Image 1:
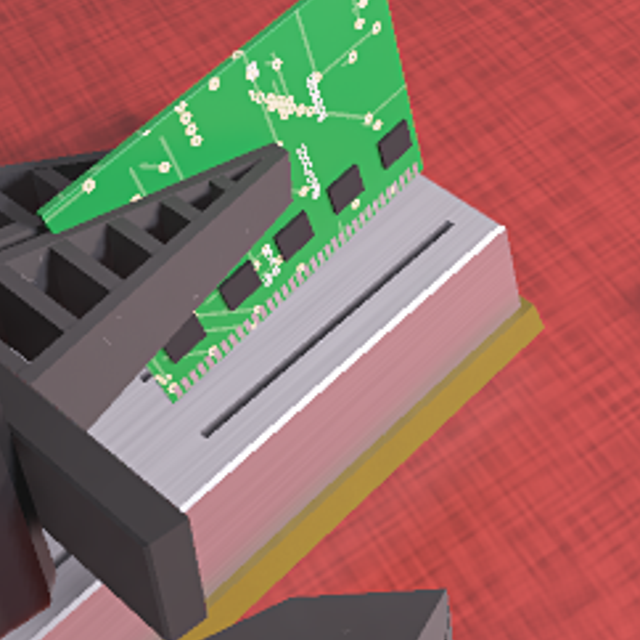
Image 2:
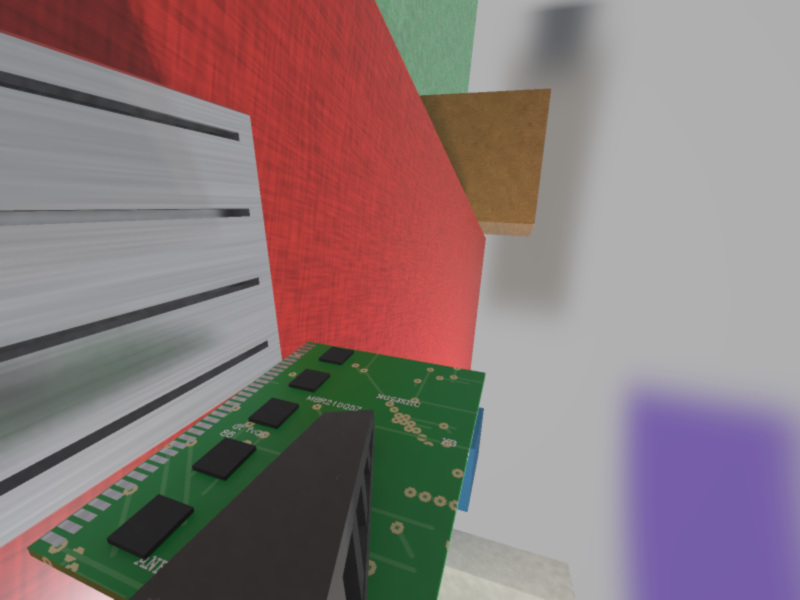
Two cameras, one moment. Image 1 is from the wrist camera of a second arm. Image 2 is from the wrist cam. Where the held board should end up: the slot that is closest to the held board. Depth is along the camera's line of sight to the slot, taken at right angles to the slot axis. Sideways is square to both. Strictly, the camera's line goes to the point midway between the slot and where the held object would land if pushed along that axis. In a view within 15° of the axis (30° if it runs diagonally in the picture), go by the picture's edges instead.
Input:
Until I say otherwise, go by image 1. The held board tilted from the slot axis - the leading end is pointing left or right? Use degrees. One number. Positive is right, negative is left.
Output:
-1
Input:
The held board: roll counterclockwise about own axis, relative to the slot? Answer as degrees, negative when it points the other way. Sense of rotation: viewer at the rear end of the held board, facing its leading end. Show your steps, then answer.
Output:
Across its leading end, its midline runs from [176, 397] to [416, 172]
Matched to the slot, that would run from [169, 391] to [423, 177]
So it's rolled about 4° counterclockwise
Answer: 4
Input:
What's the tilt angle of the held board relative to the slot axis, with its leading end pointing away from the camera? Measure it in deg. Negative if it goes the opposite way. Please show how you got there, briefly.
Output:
If it were straight, the held board would be seen about 43° from end-on
It's seen about 38° from end-on
Its rear end leans 43 - 38 = 5° toward the camera, so its leading end points away from the camera
Answer: 5
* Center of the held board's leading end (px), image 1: [303, 278]
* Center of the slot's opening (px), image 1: [333, 323]
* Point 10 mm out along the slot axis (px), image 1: [320, 294]
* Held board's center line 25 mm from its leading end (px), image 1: [269, 196]
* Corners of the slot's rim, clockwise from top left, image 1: [201, 430], [445, 221], [452, 226], [208, 437]
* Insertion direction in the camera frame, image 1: [0.11, 0.55, 0.83]
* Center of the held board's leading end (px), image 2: [222, 406]
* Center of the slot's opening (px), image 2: [174, 394]
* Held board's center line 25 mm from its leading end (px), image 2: [319, 432]
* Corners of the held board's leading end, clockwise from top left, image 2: [38, 537], [305, 343], [305, 347], [41, 546]
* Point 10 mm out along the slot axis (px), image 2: [205, 399]
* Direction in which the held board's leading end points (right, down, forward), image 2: [-0.95, -0.12, 0.30]
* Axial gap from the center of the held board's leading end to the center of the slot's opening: 16.9 mm
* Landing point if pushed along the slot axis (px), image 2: [167, 397]
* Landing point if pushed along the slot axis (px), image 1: [326, 329]
